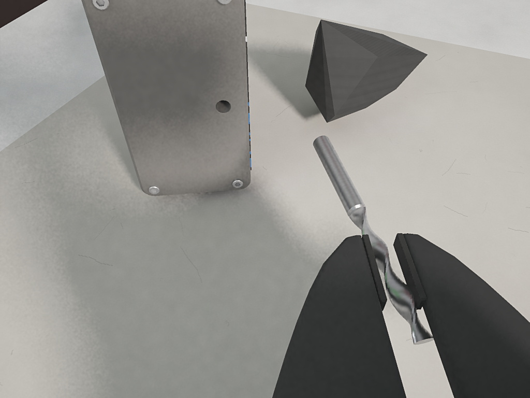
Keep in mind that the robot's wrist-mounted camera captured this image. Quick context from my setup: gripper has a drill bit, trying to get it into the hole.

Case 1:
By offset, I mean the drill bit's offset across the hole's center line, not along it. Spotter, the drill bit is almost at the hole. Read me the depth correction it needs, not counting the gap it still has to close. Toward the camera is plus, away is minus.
-4 mm

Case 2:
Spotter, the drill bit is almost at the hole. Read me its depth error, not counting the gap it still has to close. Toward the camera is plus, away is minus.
+4 mm

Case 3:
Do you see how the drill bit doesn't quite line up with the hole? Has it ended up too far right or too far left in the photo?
It's ended up too far right.

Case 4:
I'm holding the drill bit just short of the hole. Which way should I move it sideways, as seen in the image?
Left.

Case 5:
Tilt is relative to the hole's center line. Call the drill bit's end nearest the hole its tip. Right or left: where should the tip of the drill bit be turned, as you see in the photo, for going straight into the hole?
right

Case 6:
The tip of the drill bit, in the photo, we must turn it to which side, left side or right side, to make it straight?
right

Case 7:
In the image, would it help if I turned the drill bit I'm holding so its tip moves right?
Yes

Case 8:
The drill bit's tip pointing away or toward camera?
toward

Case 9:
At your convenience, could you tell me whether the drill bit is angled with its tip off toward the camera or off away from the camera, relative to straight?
Toward
